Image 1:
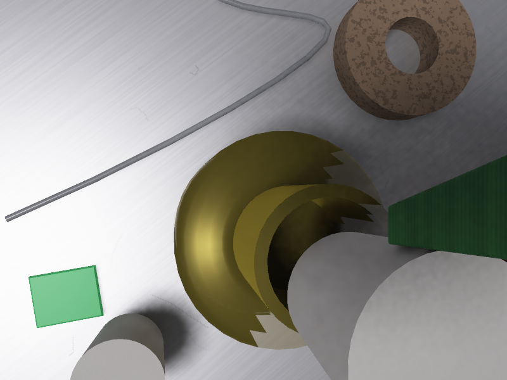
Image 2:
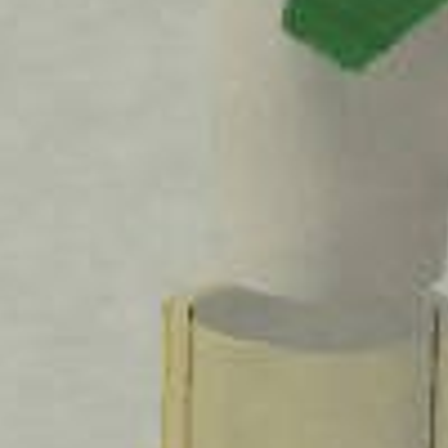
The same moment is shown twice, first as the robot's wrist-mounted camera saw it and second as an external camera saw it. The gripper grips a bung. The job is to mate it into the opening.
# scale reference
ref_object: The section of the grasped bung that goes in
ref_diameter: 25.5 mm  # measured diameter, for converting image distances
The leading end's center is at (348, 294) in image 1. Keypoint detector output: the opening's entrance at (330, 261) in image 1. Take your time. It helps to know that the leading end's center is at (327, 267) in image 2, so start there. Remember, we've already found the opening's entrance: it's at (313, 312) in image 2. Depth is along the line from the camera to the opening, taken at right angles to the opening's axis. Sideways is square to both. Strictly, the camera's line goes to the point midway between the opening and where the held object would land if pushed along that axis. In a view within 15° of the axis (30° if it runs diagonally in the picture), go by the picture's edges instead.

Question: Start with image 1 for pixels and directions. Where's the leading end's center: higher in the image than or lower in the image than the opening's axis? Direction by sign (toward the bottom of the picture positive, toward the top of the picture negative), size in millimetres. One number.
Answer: +4.1
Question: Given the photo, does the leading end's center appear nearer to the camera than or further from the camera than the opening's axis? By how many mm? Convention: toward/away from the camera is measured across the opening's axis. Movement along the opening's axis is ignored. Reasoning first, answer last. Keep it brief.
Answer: Image 1: leading end at (348, 294), opening at (330, 261)
Image 2: leading end at (327, 267), opening at (313, 312)
Let g be the gap along the axis, d the offset away from image 1's camera, and s the offset downward in image 1
s ≈ 4.1 mm
In image 1 it looks 5.5 mm out along the axis: 0.34 g + 0.94 d - 0.06 s = 5.5
In image 2 it looks 4.6 mm out along the axis: 0.96 g - 0.13 d - 0.24 s = 4.6
Solving: g = 6.3 mm, d = 3.8 mm
Answer: 3.8 mm further
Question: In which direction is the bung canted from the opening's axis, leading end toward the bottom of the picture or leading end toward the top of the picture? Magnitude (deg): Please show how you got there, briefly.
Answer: Leading end at (348, 294)
30 mm back along its center line: (429, 345)
If it were straight, that would be at (427, 342)
The difference has a component of 1.4 px toward the bottom of the picture
At about 7.65 px/mm, that's 1.4 / 7.65 = 0.2 mm
Its rear end leans asin(0.2 / 30) = 0° that way
Answer: 0°
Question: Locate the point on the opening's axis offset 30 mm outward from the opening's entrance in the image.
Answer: (395, 291)
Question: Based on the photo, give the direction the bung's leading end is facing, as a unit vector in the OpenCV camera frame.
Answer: [-0.17, -0.01, 0.99]
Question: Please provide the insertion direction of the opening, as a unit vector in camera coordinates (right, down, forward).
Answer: [-0.15, 0.00, 0.99]
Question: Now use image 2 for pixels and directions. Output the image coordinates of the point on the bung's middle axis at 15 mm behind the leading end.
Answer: (334, 127)
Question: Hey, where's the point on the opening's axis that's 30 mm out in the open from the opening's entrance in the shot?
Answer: (321, 32)
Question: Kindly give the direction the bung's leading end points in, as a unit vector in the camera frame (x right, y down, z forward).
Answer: [0.02, 0.94, 0.35]
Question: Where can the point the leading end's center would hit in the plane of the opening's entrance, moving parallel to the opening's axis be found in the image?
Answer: (326, 326)
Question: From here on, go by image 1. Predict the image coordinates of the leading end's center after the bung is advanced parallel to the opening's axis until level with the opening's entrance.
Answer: (337, 287)
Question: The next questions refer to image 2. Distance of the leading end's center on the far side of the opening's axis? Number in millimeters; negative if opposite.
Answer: -5.4
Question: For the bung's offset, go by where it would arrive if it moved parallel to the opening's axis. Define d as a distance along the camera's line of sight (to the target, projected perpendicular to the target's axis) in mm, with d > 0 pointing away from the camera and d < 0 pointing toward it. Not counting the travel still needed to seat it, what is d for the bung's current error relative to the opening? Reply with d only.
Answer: -5.4
